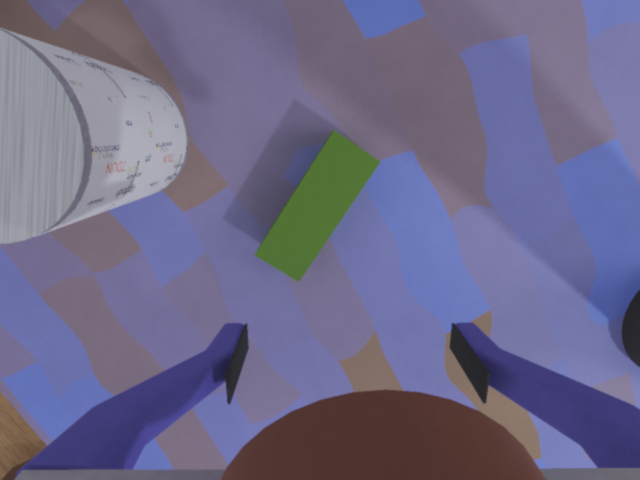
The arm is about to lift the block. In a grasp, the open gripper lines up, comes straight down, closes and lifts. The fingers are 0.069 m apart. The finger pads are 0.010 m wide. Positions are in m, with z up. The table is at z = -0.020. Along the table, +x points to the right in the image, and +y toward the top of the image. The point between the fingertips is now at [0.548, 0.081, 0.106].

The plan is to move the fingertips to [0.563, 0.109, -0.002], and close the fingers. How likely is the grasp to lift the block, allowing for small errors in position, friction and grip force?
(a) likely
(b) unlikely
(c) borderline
b
